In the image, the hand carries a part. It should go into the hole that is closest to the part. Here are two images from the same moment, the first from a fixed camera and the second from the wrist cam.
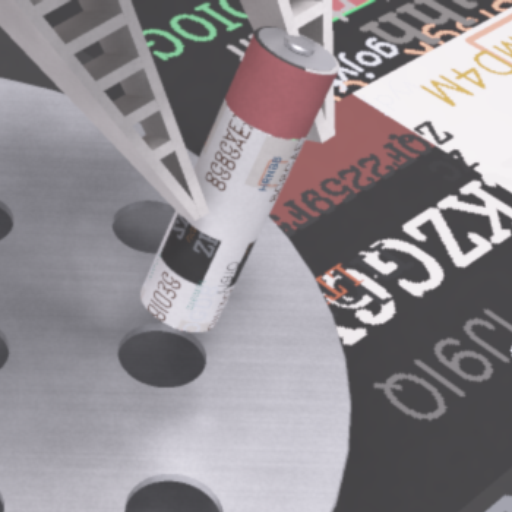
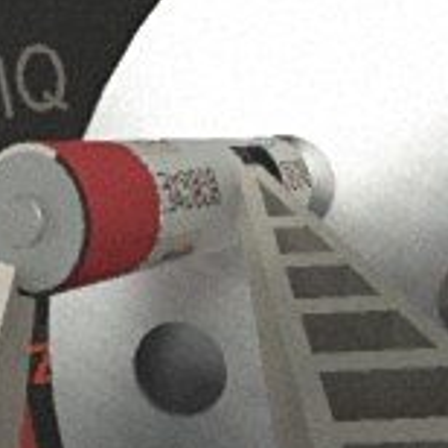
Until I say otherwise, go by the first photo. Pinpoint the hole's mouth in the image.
(162, 355)
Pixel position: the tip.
(178, 307)
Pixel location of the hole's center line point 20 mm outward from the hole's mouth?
(171, 291)
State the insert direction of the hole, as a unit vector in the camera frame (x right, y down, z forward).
[-0.08, 0.70, 0.71]
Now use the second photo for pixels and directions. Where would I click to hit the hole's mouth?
(283, 184)
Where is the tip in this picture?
(265, 184)
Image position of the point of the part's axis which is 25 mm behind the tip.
(197, 195)
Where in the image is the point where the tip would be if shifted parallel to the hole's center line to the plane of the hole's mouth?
(274, 179)
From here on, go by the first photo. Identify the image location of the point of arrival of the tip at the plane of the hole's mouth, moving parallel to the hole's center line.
(170, 354)
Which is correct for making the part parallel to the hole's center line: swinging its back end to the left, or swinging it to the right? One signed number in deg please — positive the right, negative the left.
-14
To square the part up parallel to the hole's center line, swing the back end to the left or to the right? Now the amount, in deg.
14 degrees left
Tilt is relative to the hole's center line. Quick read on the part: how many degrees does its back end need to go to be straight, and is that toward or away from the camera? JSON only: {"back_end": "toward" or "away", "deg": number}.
{"back_end": "toward", "deg": 12}
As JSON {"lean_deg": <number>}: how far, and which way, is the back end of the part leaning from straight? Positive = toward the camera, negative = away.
{"lean_deg": -12}
